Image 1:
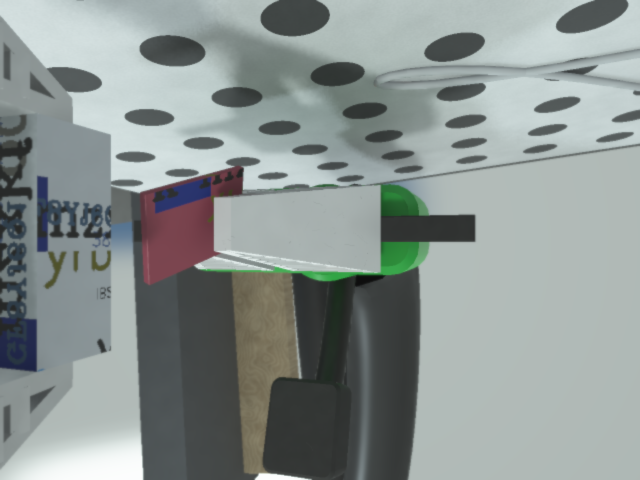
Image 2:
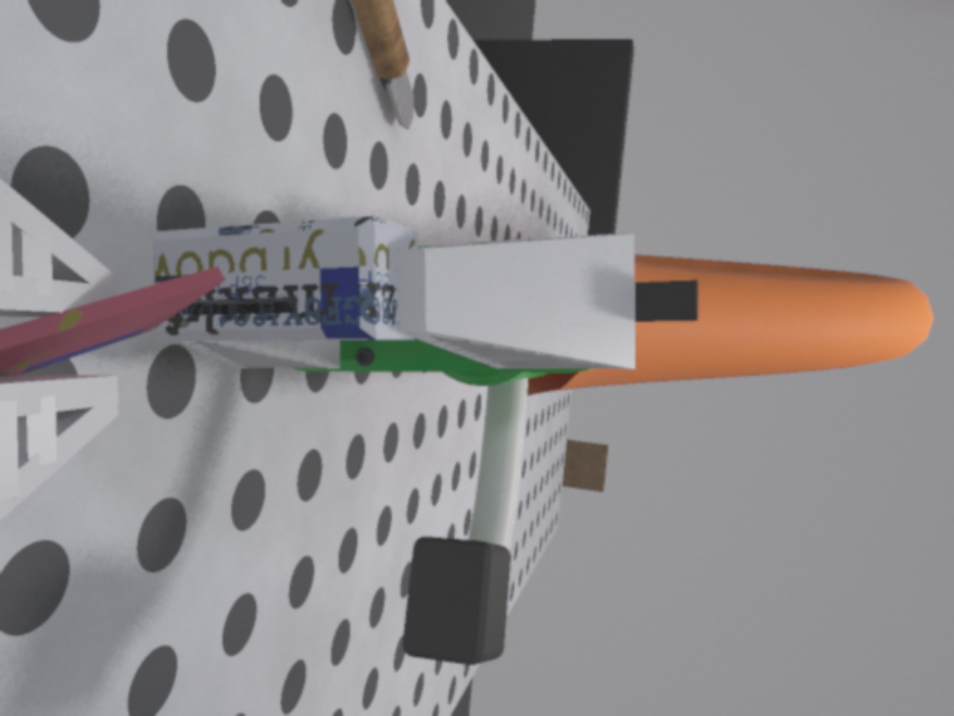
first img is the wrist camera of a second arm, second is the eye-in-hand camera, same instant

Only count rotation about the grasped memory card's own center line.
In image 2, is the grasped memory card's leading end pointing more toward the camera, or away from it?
away
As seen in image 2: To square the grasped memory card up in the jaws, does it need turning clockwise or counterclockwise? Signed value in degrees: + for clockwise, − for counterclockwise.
16
